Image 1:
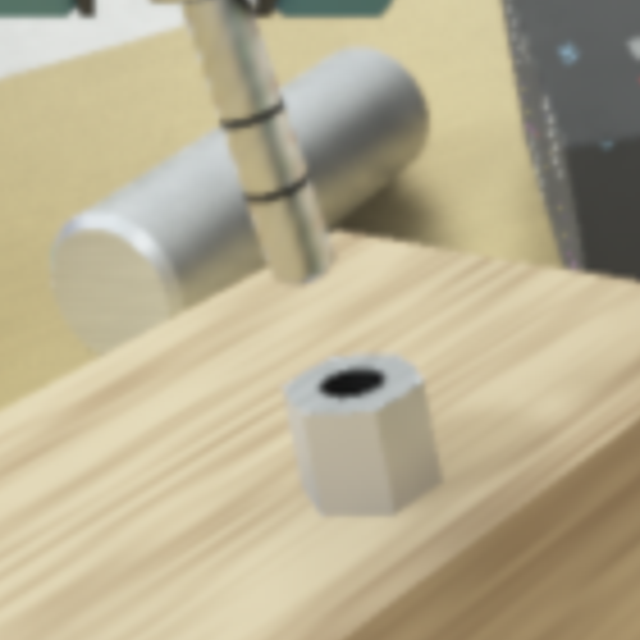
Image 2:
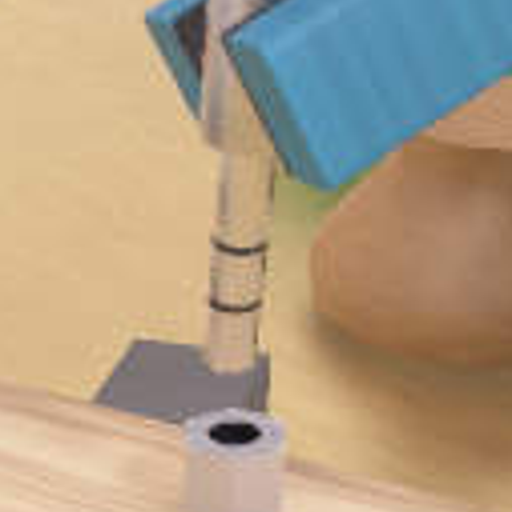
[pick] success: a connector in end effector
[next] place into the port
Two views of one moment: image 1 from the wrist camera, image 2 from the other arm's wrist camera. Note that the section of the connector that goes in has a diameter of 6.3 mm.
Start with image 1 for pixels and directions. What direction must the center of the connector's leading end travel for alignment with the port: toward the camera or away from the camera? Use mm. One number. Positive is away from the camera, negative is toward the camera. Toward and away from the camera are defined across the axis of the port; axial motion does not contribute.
-2
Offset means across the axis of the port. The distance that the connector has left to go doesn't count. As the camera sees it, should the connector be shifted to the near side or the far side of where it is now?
the near side
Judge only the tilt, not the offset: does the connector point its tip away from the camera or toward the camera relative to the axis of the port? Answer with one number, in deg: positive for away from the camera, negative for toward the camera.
1
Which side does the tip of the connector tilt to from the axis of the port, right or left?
Right
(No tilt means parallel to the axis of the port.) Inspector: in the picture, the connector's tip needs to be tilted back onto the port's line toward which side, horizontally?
Left
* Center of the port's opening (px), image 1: (352, 383)
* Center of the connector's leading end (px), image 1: (306, 275)
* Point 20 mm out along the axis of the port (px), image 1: (313, 183)
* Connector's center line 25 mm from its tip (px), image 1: (224, 31)
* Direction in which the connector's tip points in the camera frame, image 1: [0.32, 0.93, 0.16]
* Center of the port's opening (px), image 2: (234, 433)
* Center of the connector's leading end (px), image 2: (227, 365)
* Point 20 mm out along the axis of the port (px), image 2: (239, 282)
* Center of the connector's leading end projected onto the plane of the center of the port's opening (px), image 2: (225, 444)
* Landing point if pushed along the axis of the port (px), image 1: (327, 379)
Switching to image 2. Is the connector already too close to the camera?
Yes
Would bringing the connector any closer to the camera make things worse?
Yes
